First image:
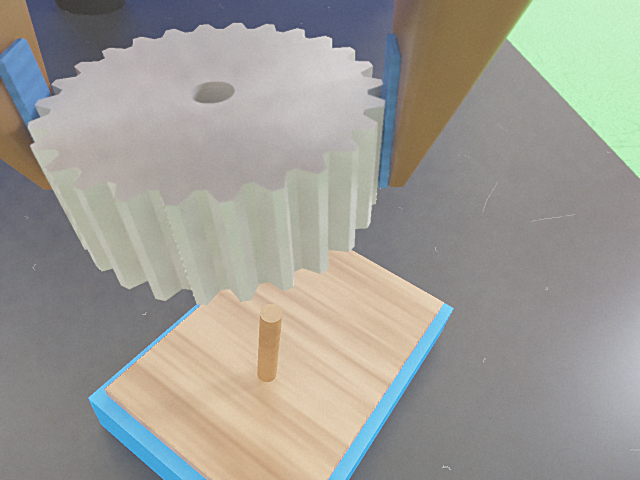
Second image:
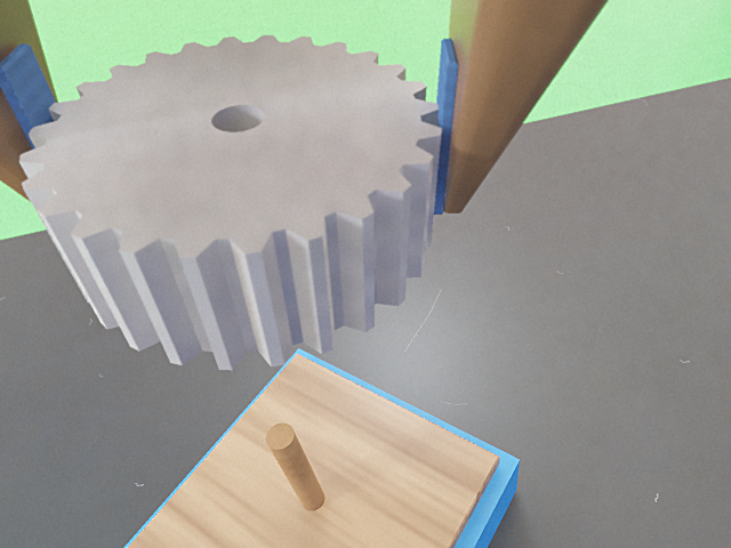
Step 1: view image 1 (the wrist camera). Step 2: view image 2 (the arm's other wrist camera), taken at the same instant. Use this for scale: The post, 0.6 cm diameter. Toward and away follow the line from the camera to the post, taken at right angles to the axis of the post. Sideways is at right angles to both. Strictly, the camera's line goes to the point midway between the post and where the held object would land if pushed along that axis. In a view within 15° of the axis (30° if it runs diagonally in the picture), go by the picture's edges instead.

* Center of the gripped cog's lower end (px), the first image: (230, 188)
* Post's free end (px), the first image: (271, 313)
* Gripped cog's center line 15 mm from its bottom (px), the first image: (216, 112)
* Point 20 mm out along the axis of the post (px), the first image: (275, 262)
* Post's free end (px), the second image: (279, 436)
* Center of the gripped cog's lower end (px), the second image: (260, 229)
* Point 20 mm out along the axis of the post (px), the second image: (251, 381)
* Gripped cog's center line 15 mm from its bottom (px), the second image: (242, 142)
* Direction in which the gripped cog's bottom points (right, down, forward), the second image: [0.02, 0.69, 0.72]
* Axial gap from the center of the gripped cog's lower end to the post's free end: 47.7 mm
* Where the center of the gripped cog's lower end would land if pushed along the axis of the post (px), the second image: (323, 398)
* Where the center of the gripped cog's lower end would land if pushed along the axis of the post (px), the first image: (234, 337)
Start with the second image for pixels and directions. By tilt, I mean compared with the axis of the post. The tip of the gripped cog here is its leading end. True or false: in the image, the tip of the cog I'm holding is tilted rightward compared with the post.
False
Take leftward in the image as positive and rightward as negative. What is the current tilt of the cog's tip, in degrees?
7°
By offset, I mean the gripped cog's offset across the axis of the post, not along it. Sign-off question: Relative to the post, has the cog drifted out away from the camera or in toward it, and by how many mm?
Out away from the camera, 3.7 mm
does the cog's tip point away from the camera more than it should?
yes
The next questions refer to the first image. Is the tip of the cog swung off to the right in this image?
Yes.
